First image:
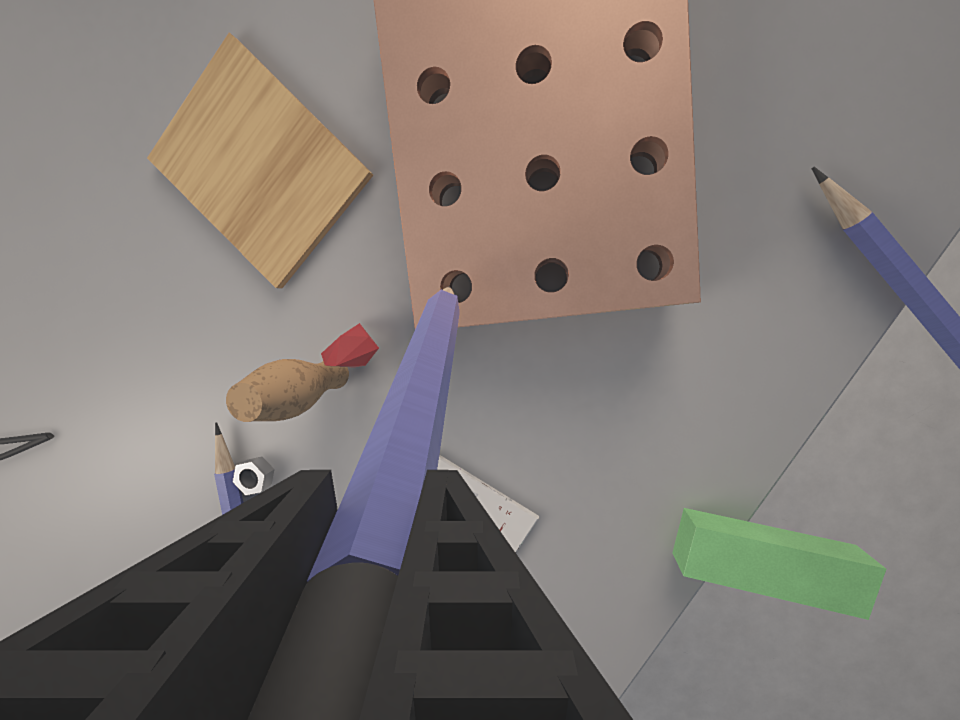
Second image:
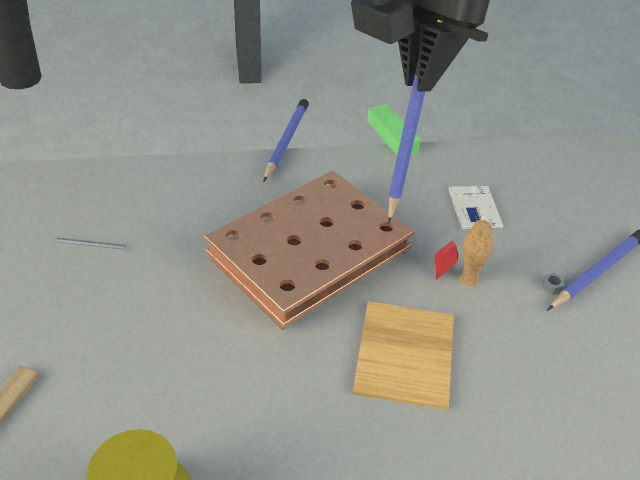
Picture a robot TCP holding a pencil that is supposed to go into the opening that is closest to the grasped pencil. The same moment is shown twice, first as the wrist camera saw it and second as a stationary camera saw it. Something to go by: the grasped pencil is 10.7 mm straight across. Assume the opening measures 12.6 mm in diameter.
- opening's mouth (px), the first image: (456, 286)
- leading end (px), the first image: (449, 287)
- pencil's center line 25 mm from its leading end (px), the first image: (444, 305)
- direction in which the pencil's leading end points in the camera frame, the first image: [0.00, -0.39, 0.92]
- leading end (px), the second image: (388, 223)
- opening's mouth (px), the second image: (386, 226)
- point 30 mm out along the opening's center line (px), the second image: (390, 200)
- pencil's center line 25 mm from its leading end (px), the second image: (394, 196)
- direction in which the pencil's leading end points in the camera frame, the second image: [-0.16, 0.88, 0.45]
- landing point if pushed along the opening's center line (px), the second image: (388, 227)
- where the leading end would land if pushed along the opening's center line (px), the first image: (452, 288)
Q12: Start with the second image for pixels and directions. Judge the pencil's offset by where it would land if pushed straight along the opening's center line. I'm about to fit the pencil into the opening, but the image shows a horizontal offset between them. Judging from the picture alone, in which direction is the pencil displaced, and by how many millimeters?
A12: Right, 1.5 mm.
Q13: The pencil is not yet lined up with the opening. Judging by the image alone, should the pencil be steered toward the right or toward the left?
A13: Toward the left
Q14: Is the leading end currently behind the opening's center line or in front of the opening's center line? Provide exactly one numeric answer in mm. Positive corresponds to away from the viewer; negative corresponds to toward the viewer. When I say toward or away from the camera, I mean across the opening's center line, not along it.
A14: -0.8
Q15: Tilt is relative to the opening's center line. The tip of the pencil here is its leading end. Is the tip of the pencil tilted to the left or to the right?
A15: The tip is tilted to the left.
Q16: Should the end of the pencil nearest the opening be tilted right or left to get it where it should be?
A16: right
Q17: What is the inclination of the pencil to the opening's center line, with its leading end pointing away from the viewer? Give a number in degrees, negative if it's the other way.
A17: -17.0
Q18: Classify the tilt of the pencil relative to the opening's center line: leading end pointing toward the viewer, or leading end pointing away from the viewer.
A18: toward
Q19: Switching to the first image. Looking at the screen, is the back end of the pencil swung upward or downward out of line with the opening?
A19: downward
